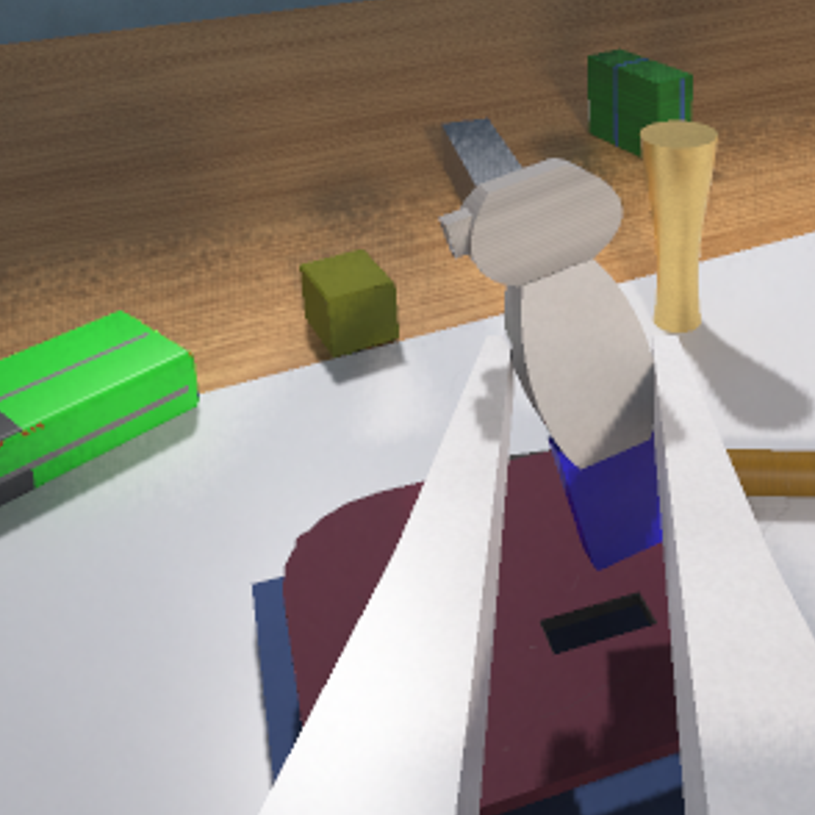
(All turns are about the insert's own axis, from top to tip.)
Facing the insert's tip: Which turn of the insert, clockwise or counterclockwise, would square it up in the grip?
Counterclockwise
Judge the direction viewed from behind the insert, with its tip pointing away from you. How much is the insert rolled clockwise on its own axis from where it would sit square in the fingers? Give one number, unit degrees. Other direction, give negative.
-16.8
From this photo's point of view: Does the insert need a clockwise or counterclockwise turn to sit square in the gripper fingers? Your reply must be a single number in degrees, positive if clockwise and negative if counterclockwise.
16.8
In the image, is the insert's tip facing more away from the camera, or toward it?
Away
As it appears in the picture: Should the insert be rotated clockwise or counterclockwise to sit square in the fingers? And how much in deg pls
Clockwise, 16.8°
